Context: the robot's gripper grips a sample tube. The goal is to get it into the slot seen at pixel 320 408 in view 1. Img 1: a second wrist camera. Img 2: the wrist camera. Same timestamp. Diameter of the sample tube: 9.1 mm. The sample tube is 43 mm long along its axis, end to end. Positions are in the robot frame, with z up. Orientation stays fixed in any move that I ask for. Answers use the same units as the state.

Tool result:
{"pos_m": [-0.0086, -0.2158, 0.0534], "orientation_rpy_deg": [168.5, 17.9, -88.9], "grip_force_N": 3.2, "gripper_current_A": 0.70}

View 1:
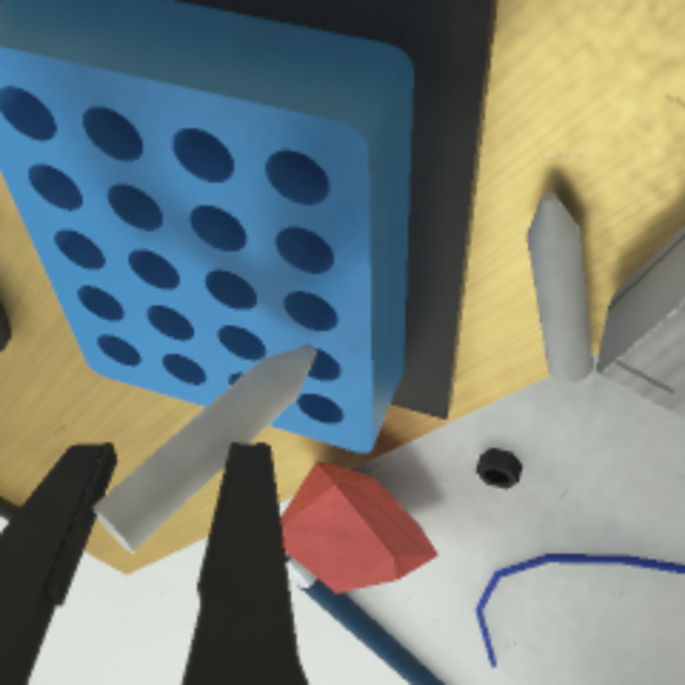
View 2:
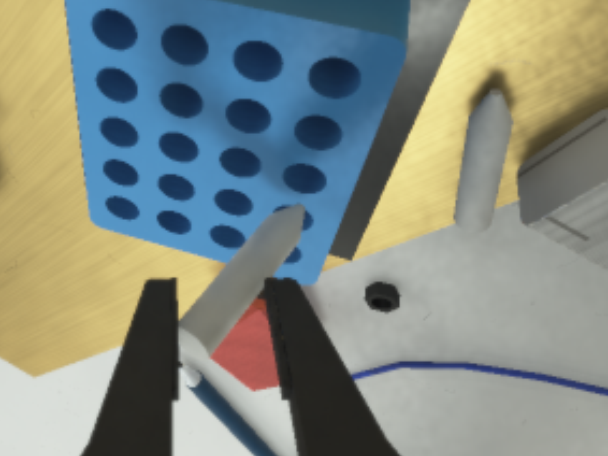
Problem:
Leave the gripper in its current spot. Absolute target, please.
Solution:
[-0.0086, -0.2158, 0.0534]
